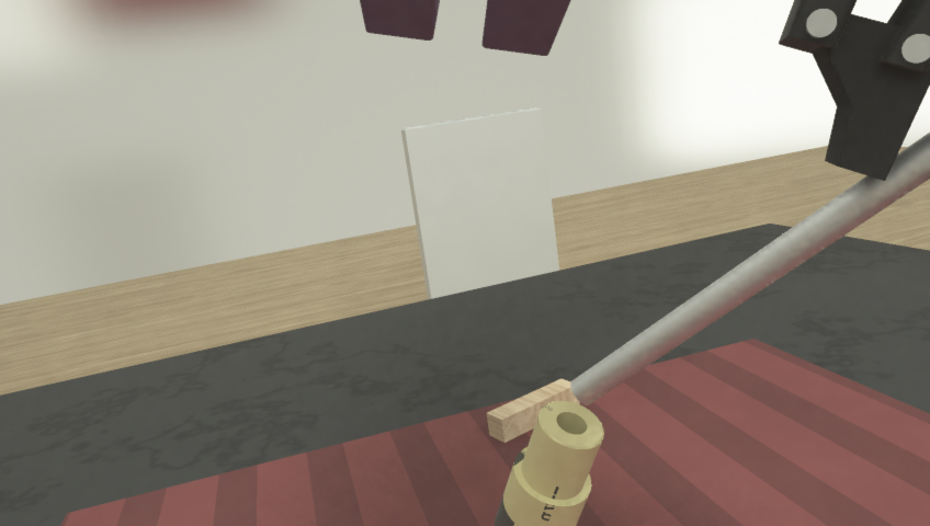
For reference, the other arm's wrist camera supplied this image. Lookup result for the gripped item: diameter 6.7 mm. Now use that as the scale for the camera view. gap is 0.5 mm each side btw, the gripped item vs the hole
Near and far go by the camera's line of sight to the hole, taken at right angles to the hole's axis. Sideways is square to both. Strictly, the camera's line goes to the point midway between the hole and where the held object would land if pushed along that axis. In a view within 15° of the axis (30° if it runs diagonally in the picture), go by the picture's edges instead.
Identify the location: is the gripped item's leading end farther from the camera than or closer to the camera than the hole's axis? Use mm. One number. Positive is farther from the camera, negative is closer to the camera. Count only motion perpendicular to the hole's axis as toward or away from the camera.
-2
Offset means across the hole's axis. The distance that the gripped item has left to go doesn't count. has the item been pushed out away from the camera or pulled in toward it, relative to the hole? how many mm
pulled in toward the camera, 2 mm
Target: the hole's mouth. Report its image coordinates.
(571, 423)
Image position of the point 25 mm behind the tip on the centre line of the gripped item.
(664, 335)
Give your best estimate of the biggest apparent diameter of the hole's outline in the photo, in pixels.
32
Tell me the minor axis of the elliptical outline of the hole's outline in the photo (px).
20
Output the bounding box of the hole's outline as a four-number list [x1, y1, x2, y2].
[556, 411, 587, 434]
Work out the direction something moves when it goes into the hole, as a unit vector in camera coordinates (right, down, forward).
[-0.20, 0.84, 0.50]
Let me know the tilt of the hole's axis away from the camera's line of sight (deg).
50
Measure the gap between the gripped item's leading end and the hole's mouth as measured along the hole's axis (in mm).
11
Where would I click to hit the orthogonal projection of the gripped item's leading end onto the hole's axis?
(584, 389)
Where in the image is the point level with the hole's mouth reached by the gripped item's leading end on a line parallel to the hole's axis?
(568, 426)
